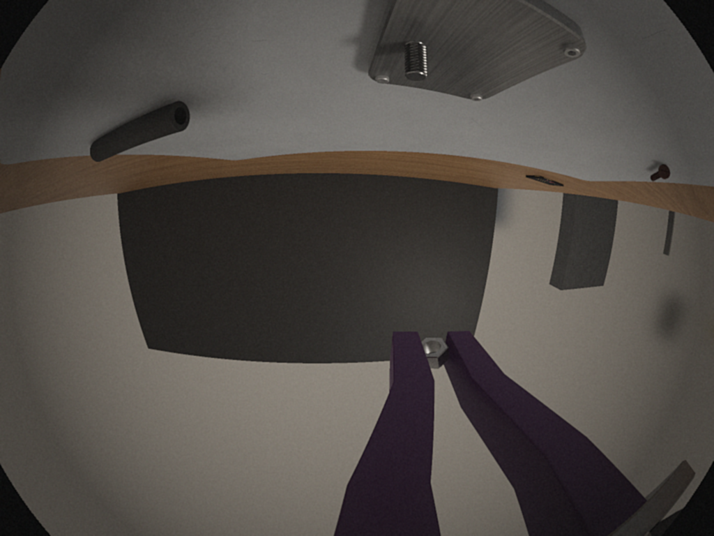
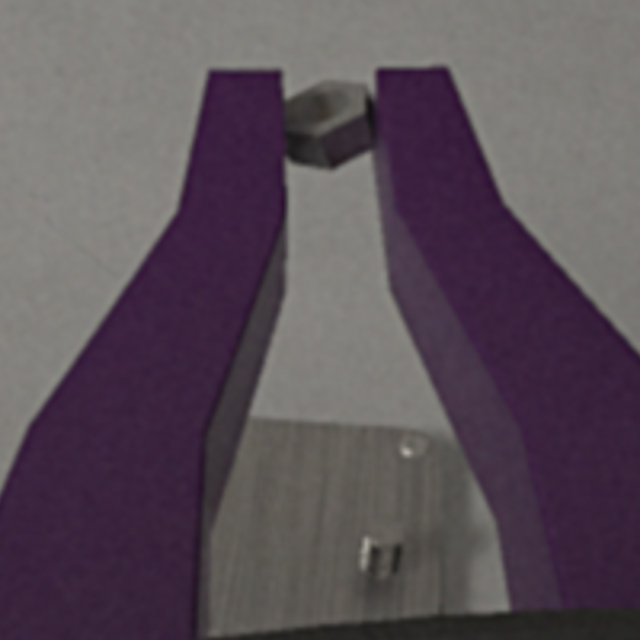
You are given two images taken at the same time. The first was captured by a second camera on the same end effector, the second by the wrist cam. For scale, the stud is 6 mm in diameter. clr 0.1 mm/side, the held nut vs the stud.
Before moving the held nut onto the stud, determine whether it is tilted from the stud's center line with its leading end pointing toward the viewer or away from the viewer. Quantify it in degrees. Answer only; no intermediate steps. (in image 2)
toward, 2°

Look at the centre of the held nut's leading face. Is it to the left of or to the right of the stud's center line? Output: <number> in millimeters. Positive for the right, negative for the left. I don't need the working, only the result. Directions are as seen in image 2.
-10.5

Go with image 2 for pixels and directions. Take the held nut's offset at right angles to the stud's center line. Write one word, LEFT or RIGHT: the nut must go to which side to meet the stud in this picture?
RIGHT
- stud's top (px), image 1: (415, 76)
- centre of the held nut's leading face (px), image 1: (431, 346)
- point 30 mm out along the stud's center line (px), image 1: (414, 183)
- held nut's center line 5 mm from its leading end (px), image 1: (433, 357)
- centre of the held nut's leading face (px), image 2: (335, 143)
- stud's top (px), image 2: (385, 531)
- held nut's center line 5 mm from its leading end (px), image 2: (322, 107)
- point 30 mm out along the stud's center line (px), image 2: (400, 416)
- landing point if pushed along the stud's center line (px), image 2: (314, 529)
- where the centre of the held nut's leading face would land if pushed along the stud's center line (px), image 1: (452, 83)
